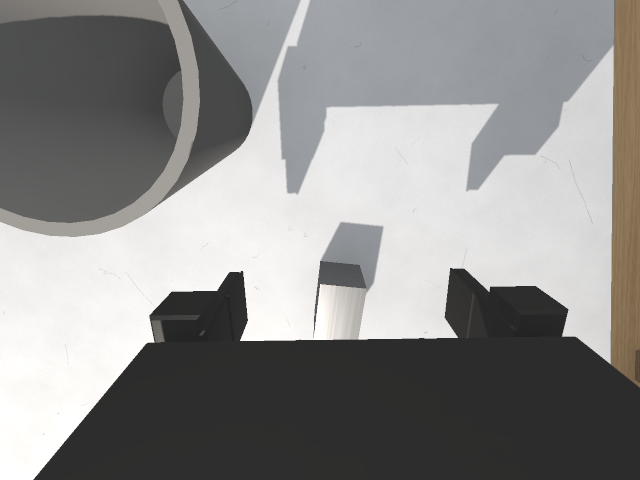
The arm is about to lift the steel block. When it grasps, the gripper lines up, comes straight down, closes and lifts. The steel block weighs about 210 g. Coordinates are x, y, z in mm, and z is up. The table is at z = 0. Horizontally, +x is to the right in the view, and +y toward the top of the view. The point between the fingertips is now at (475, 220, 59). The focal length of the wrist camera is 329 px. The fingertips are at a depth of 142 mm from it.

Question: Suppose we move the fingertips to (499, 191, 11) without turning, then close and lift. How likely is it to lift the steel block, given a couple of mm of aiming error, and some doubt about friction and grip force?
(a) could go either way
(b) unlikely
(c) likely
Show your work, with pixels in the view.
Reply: Open fingertips: (306, 302) and (452, 300)
Their height above the table: 11 mm
Way in: clear.
The fingers overlap it by 22 mm from their tips.
Width at the pads: 23 mm
Once gripped, the pads press on it head-on.
Weight: about 210 g
Center of mass: (337, 301), 4 mm horizontally from the middle of where it's gripped
The pads can hold that.
Answer: c

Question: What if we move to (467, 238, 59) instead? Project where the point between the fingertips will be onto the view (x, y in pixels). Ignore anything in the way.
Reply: (328, 256)

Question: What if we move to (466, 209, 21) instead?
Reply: (323, 280)

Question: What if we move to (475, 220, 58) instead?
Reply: (346, 294)

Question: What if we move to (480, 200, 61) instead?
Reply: (356, 338)

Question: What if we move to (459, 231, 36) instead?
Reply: (311, 253)

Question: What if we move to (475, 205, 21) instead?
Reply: (340, 287)

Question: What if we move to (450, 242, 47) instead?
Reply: (290, 239)
